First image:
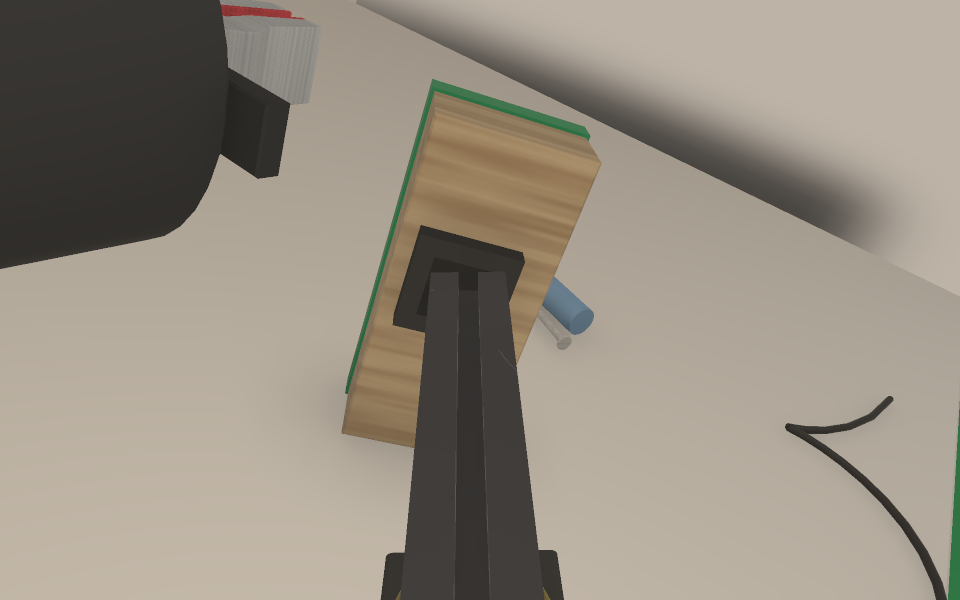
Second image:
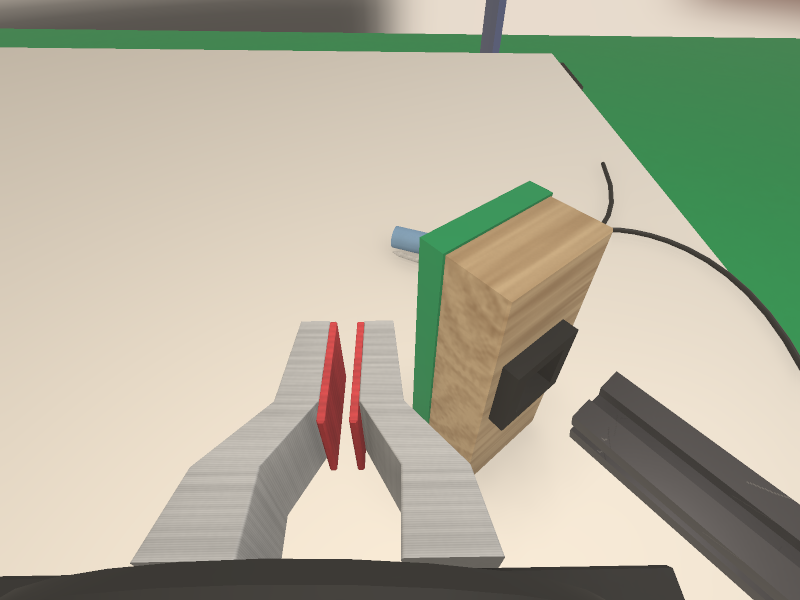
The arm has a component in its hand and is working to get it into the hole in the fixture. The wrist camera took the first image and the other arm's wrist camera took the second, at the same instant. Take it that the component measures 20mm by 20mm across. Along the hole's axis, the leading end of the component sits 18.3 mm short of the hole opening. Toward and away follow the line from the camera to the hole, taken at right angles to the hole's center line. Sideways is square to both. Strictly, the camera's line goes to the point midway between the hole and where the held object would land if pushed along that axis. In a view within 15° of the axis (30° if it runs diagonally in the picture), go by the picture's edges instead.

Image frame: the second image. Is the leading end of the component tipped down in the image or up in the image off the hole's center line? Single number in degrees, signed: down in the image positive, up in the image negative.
-1
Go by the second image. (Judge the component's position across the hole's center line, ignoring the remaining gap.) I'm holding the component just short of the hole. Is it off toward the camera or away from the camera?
It's off toward the camera.
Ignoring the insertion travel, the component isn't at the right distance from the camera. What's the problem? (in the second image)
It's too close to the camera.
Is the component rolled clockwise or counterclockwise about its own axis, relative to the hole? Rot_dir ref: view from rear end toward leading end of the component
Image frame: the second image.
Counterclockwise
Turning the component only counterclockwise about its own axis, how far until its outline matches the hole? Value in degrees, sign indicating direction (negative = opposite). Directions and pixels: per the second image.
-18
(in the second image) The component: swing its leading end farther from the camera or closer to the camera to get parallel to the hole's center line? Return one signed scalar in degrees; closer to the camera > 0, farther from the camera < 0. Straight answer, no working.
3
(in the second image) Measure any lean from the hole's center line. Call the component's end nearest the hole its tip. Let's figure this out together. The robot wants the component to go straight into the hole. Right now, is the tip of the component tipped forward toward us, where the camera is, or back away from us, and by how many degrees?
Back away from us, 3 degrees.
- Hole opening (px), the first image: (457, 294)
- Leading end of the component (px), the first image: (468, 304)
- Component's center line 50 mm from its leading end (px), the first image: (469, 417)
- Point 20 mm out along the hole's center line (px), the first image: (459, 330)
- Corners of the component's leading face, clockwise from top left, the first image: (430, 272), (505, 271), (504, 335), (433, 336)
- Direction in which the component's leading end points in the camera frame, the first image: [-0.02, -0.47, 0.88]
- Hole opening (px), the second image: (539, 381)
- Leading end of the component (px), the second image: (591, 405)
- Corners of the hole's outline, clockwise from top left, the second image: (527, 380), (564, 349), (549, 382), (515, 413)
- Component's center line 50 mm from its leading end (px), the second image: (761, 542)
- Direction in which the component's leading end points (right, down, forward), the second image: [-0.61, -0.54, 0.57]
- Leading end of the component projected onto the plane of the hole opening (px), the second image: (544, 368)
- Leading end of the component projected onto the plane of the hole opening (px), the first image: (465, 273)
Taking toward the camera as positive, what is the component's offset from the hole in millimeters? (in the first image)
7.0 mm
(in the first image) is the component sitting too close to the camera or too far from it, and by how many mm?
too close to the camera, 7.0 mm
